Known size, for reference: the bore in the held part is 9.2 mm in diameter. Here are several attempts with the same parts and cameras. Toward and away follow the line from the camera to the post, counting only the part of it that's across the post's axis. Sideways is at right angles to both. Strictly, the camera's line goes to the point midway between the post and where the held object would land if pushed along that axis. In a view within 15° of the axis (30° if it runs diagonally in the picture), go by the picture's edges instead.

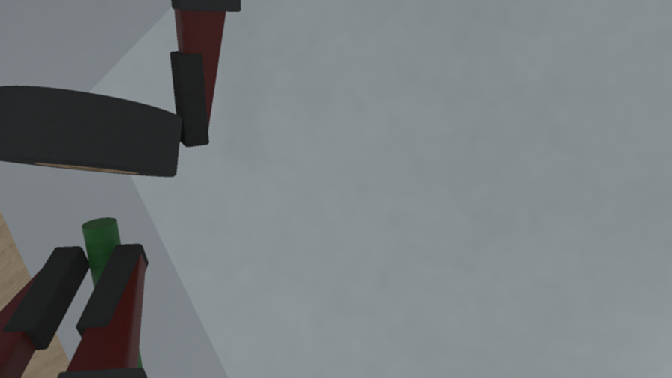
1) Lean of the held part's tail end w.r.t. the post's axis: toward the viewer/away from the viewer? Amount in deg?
away, 14°

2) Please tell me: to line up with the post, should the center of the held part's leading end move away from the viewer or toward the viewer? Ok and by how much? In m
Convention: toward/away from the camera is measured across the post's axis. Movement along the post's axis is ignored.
toward, 0.003 m

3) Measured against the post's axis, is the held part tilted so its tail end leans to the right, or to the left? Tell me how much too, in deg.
right, 15°

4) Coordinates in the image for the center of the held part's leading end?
(88, 169)

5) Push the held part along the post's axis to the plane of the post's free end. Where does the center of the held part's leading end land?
(98, 220)

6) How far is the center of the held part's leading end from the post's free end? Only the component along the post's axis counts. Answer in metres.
0.015 m

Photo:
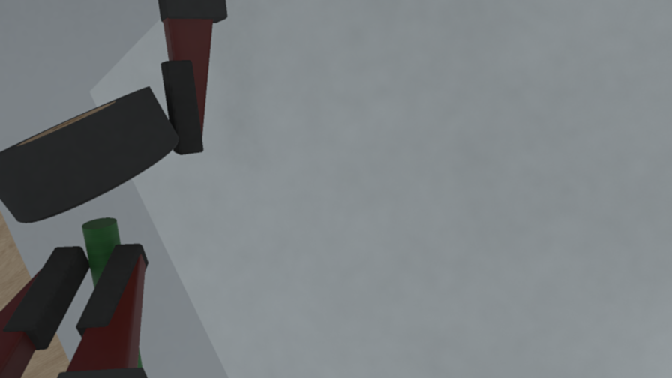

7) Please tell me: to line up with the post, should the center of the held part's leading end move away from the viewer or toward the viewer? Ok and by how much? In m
toward, 0.002 m

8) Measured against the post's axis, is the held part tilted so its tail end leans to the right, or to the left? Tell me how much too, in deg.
left, 21°

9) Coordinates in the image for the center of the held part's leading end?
(104, 177)

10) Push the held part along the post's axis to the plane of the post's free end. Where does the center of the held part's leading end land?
(111, 218)

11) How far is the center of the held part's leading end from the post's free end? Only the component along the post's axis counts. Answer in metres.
0.012 m

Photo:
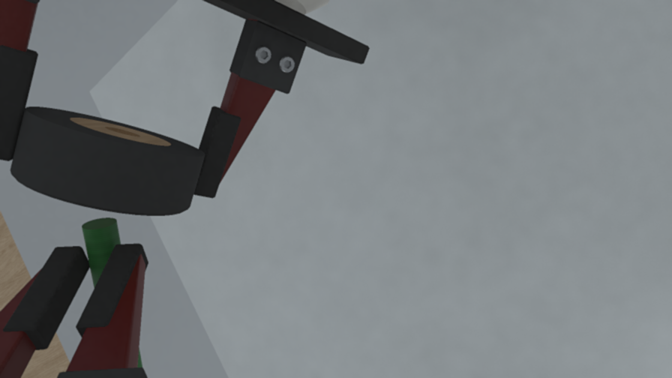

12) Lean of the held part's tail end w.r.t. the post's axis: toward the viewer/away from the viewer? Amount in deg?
0°

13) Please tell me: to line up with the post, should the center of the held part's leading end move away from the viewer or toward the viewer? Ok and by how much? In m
toward, 0.002 m

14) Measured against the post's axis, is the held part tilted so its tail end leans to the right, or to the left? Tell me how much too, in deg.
right, 22°

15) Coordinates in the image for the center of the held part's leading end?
(107, 189)

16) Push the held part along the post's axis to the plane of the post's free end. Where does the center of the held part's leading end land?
(112, 218)

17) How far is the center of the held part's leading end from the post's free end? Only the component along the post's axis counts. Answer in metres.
0.009 m

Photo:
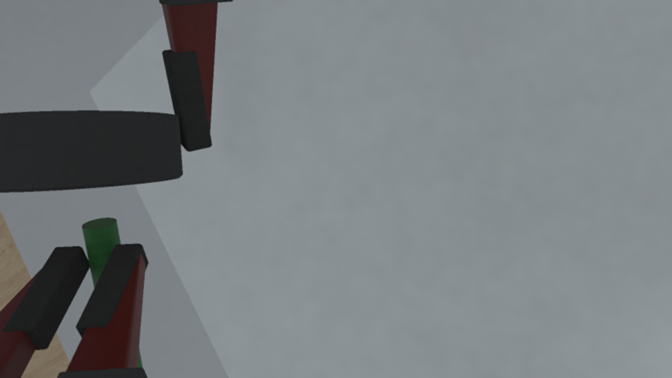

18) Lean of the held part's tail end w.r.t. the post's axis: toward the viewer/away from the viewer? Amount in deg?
away, 11°

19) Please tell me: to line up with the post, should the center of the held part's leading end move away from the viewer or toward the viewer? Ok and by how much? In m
away, 0.004 m

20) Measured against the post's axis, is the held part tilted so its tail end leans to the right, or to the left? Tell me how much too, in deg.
right, 5°

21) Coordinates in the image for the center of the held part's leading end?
(92, 182)

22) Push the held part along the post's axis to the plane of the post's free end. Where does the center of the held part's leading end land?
(100, 228)

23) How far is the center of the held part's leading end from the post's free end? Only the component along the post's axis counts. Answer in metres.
0.013 m
